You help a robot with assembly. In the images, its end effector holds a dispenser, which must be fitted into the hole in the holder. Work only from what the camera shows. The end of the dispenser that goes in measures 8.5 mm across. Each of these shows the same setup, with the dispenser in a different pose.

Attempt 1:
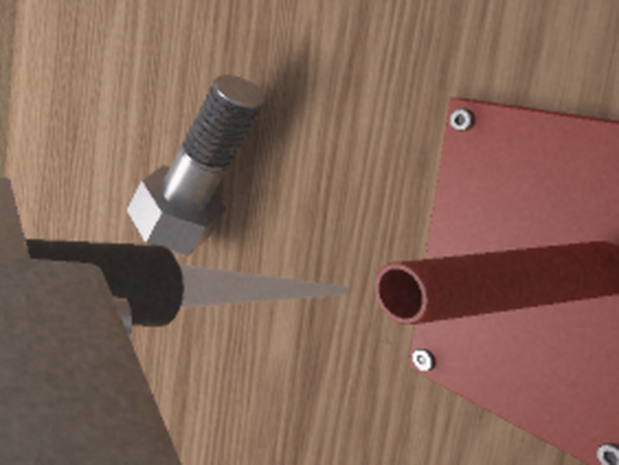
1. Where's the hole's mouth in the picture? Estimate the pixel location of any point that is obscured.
(399, 293)
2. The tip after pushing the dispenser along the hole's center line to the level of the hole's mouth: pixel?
(389, 285)
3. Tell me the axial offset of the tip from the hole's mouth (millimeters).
12.1 mm

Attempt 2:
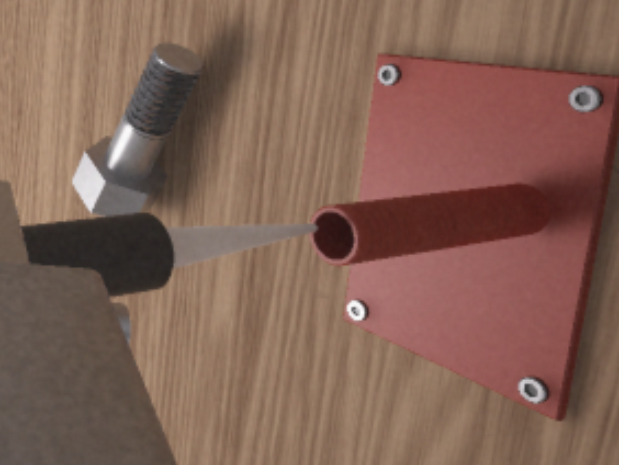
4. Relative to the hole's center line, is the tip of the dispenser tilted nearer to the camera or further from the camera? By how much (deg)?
0 degrees
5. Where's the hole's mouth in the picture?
(332, 235)
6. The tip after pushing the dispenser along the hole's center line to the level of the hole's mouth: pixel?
(317, 227)
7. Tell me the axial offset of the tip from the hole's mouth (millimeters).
0.9 mm
